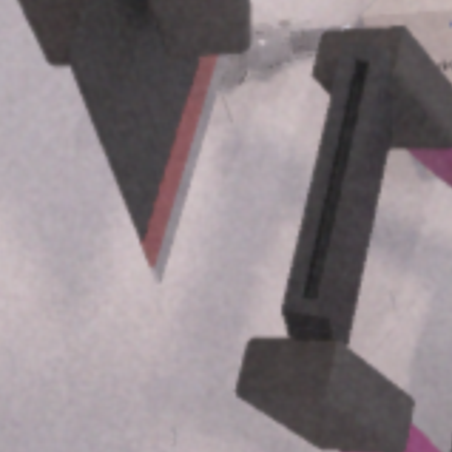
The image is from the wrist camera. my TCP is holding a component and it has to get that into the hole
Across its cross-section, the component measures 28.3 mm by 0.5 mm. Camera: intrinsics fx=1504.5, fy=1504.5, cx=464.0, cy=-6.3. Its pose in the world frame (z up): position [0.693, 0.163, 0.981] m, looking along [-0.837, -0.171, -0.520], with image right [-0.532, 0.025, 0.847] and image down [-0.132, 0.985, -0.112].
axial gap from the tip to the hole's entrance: 16.8 mm
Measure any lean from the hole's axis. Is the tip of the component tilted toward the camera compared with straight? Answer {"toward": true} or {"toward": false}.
{"toward": true}
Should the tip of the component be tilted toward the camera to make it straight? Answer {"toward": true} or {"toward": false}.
{"toward": false}
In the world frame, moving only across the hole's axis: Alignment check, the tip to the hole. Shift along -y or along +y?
-y
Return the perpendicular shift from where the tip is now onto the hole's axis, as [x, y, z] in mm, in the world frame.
[-8.6, -4.5, 9.9]
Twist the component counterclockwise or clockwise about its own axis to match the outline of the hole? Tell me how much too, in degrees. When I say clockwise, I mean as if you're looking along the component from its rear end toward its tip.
0 degrees
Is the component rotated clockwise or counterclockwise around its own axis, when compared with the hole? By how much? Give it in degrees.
0 degrees
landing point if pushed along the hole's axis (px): (218, 215)
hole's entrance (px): (336, 172)
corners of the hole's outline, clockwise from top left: (356, 58), (367, 60), (315, 297), (302, 295)
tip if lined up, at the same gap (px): (327, 107)
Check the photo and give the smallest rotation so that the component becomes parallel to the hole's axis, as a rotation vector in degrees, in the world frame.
[-1, 0, 2]
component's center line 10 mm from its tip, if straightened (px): (182, 109)
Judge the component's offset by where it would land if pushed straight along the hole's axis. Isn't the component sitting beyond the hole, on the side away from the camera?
No
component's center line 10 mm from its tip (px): (183, 105)
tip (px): (197, 153)
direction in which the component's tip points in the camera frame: [-0.02, 0.54, 0.84]
